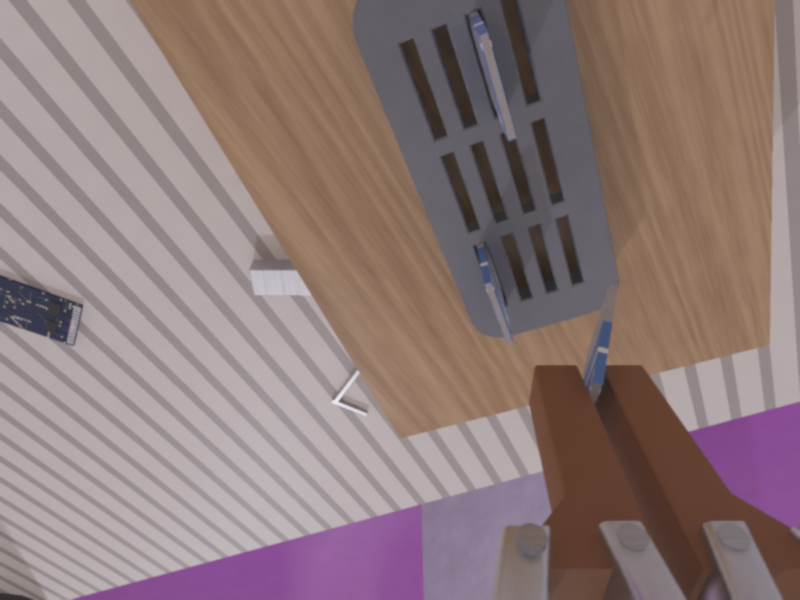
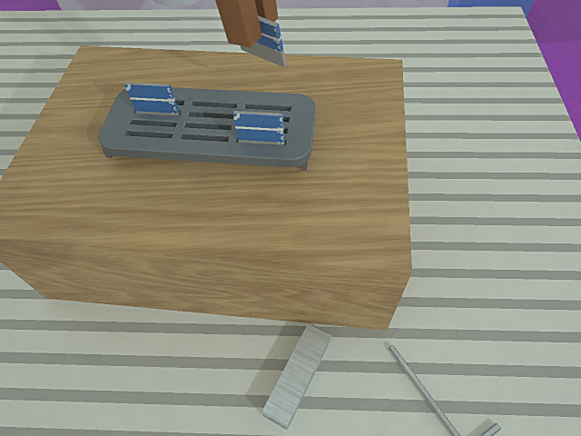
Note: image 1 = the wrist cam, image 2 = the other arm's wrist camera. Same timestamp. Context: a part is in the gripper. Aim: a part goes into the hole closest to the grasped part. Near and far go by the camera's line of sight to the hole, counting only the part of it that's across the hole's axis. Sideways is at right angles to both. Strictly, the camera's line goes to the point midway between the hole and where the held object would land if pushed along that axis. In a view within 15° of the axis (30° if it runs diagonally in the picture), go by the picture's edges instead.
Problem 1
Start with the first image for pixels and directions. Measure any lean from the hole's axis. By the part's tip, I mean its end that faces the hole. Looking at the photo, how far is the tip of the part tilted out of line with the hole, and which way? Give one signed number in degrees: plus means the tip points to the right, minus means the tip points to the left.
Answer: 21°
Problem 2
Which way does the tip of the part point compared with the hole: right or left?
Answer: Right
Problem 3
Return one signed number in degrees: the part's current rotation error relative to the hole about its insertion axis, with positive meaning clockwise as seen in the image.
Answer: 22
